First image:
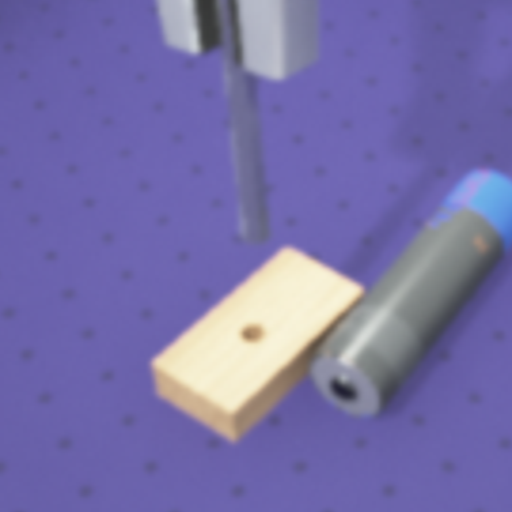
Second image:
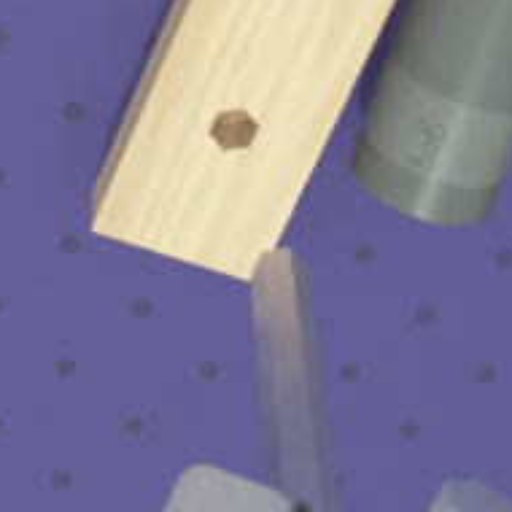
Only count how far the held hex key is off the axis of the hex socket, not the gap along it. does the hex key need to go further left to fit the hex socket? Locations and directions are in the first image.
yes
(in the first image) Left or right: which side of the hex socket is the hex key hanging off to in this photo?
right
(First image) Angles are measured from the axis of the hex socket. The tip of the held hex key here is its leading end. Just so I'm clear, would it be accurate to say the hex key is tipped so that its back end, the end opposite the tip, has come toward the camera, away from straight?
No
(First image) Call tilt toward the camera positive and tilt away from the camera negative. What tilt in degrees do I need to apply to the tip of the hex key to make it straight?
-2°
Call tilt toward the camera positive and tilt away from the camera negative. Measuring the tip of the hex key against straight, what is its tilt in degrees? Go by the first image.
+2°
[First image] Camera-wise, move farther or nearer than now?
Farther
